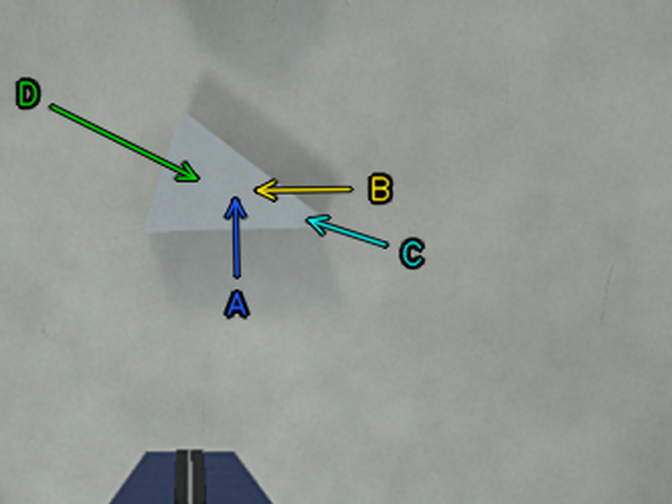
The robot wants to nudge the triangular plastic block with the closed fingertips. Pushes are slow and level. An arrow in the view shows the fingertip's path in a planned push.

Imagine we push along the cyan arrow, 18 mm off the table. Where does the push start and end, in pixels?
From (385, 244) to (309, 220)

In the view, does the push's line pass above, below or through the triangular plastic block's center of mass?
Through it

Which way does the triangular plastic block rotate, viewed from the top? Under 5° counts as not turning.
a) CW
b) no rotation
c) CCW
b
